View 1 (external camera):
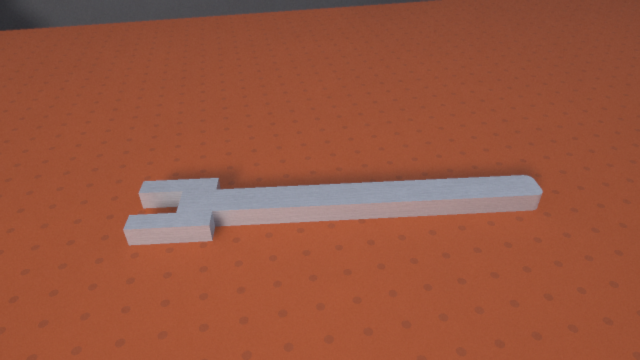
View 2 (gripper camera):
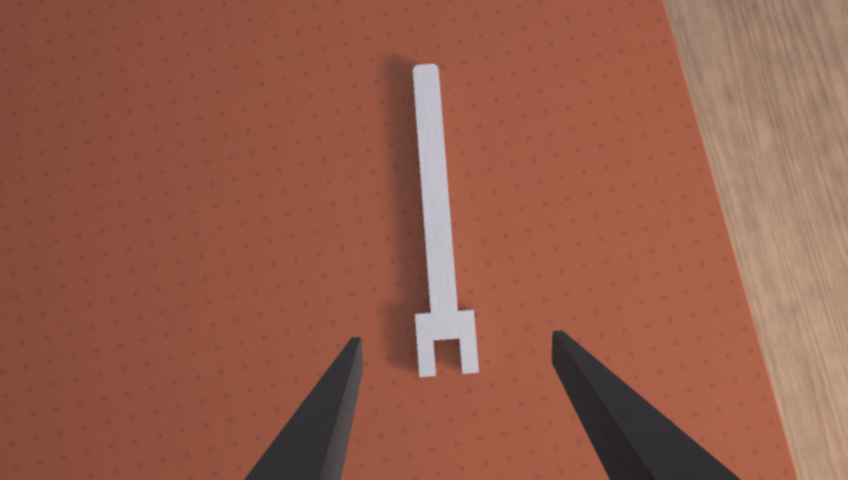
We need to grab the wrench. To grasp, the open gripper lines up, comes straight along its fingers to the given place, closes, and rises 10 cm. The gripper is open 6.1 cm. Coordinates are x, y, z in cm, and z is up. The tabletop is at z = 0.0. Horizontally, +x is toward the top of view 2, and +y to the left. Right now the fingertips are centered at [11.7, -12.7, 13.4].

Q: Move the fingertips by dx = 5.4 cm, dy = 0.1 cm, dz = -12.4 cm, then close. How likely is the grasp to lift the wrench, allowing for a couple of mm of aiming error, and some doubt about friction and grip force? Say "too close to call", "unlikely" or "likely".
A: too close to call

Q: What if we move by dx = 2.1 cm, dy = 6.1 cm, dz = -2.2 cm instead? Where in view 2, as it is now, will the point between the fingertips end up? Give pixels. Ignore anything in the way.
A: [288, 282]

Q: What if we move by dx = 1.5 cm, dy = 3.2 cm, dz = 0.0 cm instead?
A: [357, 302]

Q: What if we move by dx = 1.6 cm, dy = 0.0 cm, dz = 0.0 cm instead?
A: [456, 299]

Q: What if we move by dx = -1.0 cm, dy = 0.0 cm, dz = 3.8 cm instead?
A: [468, 410]

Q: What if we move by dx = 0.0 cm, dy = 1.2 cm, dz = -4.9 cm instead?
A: [420, 333]

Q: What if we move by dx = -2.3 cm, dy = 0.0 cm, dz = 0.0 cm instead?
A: [458, 423]

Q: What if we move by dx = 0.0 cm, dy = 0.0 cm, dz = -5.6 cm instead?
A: [447, 331]
